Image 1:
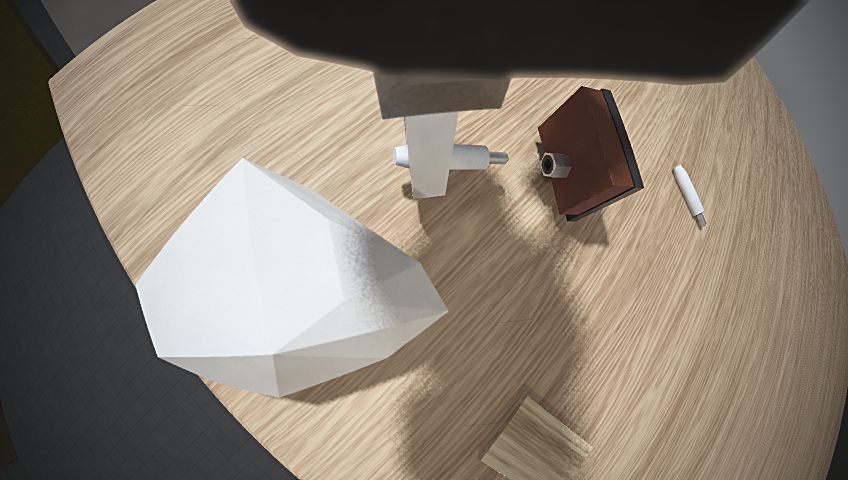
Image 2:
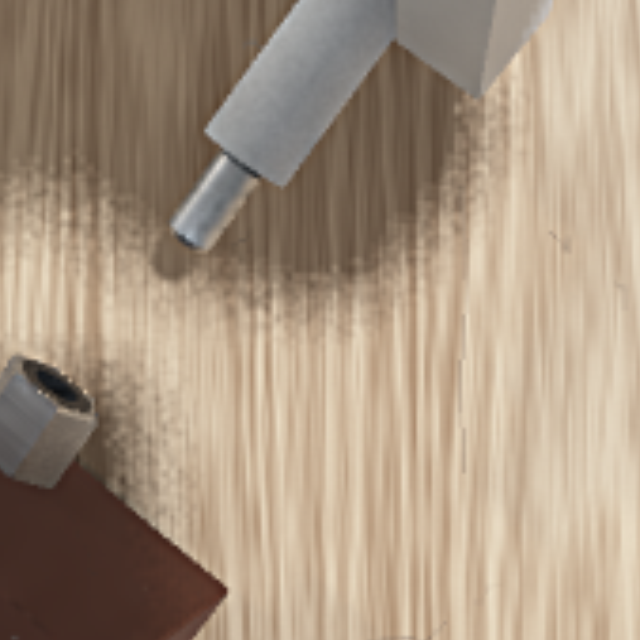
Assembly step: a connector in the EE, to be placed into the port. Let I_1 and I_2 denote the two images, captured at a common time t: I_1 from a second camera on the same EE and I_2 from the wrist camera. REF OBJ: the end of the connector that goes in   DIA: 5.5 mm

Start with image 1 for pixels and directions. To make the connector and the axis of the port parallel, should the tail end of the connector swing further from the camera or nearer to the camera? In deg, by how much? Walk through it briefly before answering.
If it were straight, the connector would be seen about 60° from end-on
It's seen about 60° from end-on
Its tail end leans 60 - 60 = 0°
Answer: 0°
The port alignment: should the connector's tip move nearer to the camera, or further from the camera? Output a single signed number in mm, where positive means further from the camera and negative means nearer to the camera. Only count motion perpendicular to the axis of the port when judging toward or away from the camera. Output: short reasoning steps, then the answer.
Image 1: tip at (506, 158), port at (547, 164)
Image 2: tip at (184, 241), port at (56, 386)
Let g be the gap along the axis, d the offset away from image 1's camera, and s the offset downward in image 1
s ≈ -2.0 mm
In image 1 it looks 18.2 mm out along the axis: 0.8 g + 0.59 d = 18.2
In image 2 it looks 2.3 mm across the axis (right is positive): 0.68 d - 0.73 s = 2.3
Solving: g = 21.8 mm, d = 1.2 mm
Answer: -1.2
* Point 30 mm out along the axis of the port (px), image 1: (490, 162)
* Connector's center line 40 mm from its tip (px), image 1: (418, 156)
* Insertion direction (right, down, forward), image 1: [0.96, -0.06, 0.28]
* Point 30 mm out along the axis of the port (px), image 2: (212, 165)
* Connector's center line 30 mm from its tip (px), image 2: (350, 14)
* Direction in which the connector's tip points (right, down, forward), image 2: [-0.59, 0.80, 0.09]
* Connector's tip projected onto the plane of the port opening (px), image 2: (73, 399)
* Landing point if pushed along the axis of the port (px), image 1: (545, 160)
